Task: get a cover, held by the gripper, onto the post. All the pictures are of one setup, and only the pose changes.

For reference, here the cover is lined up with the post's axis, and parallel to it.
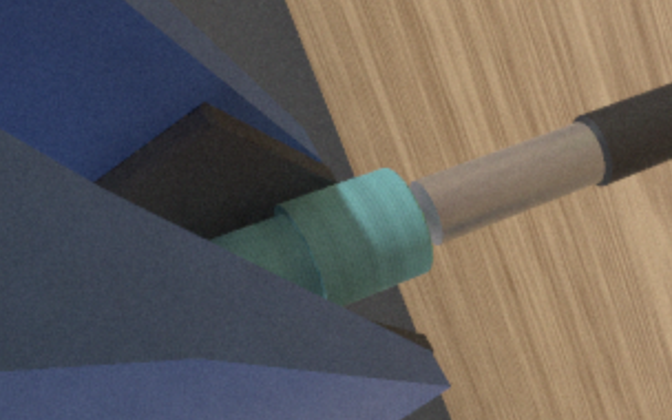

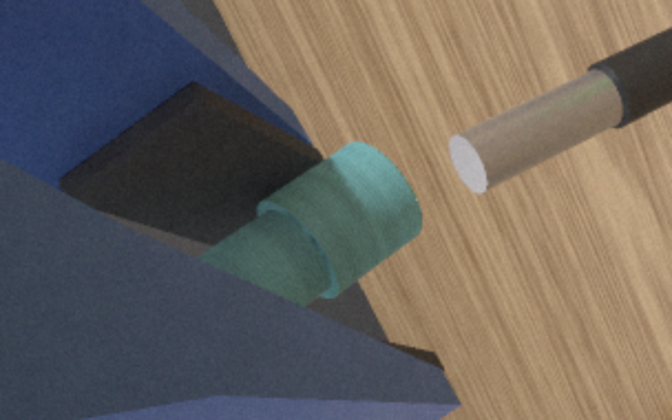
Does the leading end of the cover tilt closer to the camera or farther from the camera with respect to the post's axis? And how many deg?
farther, 5 degrees
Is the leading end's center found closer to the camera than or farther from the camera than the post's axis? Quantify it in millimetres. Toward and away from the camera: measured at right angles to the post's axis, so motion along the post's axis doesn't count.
closer, 4.4 mm

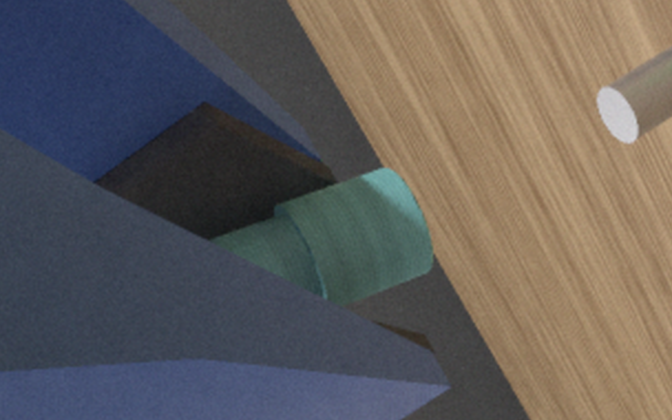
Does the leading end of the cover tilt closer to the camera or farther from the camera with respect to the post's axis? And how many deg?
0 degrees
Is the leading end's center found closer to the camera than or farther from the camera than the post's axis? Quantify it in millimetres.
closer, 2.5 mm

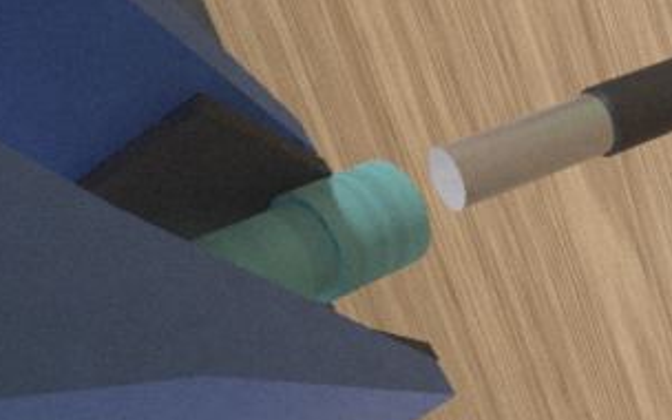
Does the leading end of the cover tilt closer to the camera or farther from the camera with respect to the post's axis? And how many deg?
farther, 14 degrees
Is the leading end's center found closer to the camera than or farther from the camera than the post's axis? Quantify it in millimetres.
farther, 2.4 mm

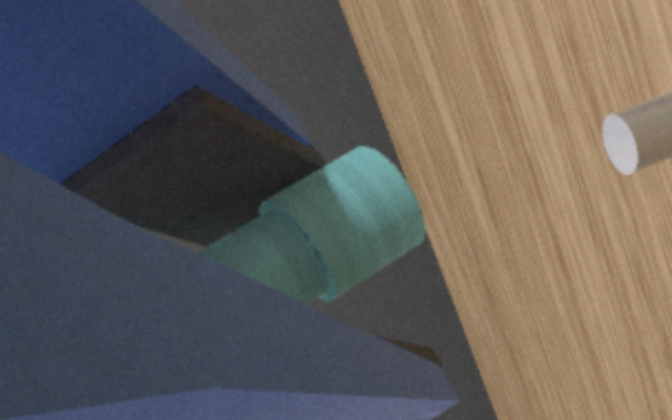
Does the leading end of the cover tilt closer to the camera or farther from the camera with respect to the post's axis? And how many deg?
farther, 6 degrees
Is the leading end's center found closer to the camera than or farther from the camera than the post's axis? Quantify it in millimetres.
farther, 0.9 mm

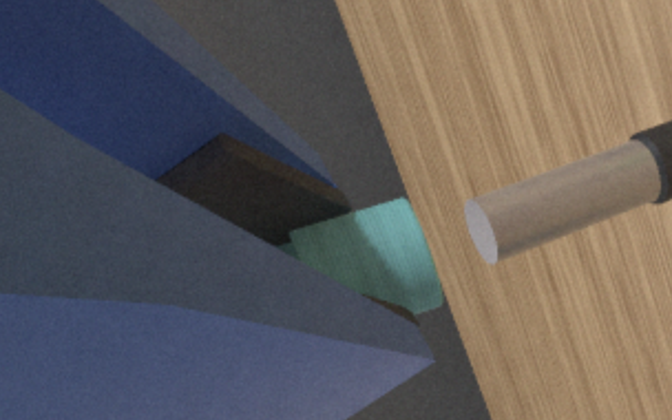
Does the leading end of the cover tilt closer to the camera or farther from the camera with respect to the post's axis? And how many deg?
closer, 10 degrees
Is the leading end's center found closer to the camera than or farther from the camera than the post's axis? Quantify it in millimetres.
farther, 0.1 mm

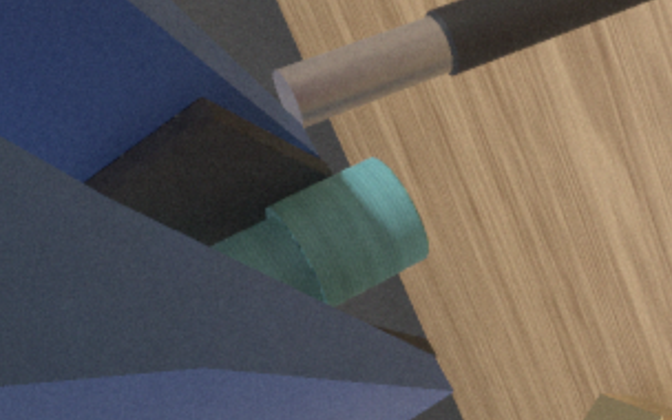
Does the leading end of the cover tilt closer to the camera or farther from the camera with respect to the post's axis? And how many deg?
closer, 1 degree
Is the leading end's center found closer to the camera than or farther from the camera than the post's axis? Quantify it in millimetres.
closer, 24.9 mm

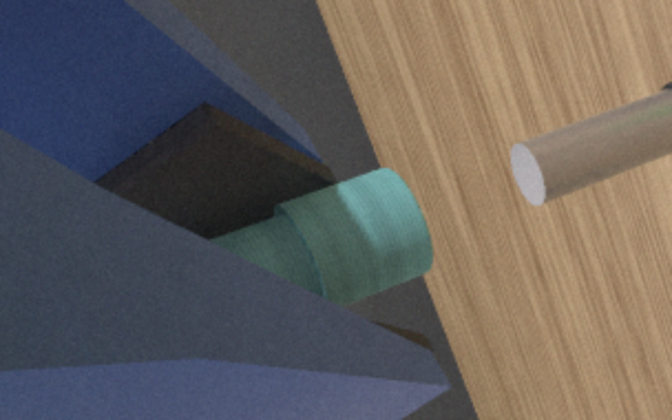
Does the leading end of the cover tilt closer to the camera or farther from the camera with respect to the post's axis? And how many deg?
0 degrees
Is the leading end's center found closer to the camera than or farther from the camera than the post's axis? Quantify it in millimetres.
0.0 mm
